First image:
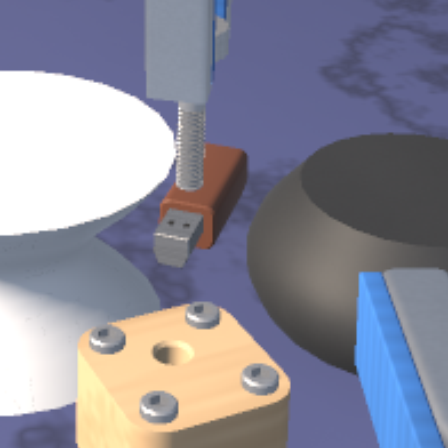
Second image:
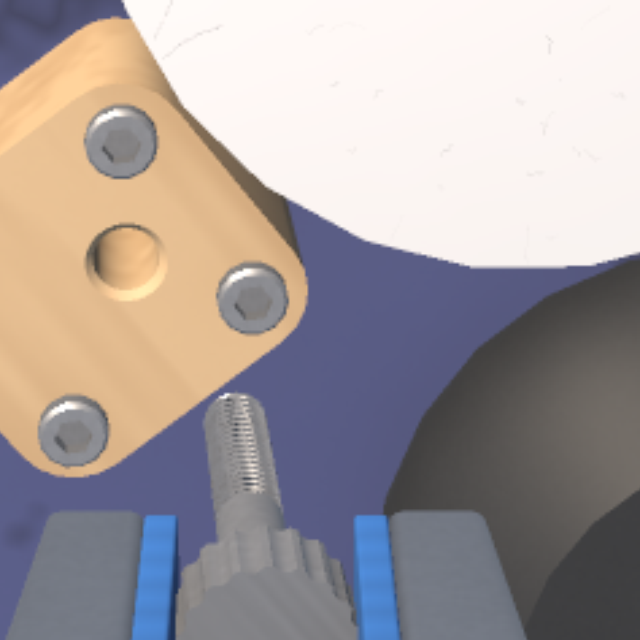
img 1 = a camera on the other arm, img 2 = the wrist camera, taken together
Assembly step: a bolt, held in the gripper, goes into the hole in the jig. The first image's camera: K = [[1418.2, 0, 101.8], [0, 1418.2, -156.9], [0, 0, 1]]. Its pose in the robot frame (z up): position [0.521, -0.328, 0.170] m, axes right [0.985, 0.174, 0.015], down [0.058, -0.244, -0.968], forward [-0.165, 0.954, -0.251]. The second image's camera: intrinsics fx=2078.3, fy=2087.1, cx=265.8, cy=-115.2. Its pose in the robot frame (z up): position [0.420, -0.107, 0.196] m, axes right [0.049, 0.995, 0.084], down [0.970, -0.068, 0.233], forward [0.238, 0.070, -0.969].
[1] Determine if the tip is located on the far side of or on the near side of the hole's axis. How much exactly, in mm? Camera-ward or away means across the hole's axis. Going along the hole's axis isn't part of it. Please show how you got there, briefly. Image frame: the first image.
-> The first image: tip at (189, 184), hole at (172, 352)
The second image: tip at (235, 420), hole at (126, 262)
Let g be the gap along the axis, d the offset away from the first image's camera, and s the offset to the right in the first image
s ≈ 2.0 mm
In the first image it looks 28.1 mm out along the axis: 0.83 g + 0.56 d = 28.1
In the second image it looks 7.8 mm across the axis (right is positive): 0.99 d + 0.12 s = 7.8
Solving: g = 28.7 mm, d = 7.6 mm
Final answer: 7.6 mm to the far side
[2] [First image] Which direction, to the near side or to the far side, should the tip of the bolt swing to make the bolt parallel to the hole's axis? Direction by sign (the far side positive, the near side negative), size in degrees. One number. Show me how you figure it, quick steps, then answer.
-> Tip at (189, 184)
10 mm back along its center line: (191, 133)
If it were straight, that would be at (191, 133)
The difference has a component of 0.0 px to the far side
At about 2.54 px/mm, that's 0.0 / 2.54 = 0.0 mm
Its tail end leans asin(0.0 / 10) = 0° that way
Final answer: 0
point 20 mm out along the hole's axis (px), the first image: (175, 251)
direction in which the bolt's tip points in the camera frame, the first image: [-0.02, 0.97, 0.25]
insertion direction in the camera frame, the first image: [-0.02, 0.97, 0.25]
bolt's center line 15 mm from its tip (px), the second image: (249, 522)
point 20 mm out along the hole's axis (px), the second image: (131, 363)
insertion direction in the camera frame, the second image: [-0.08, -0.23, 0.97]
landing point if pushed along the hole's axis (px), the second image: (213, 267)
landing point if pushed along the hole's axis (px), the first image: (184, 328)
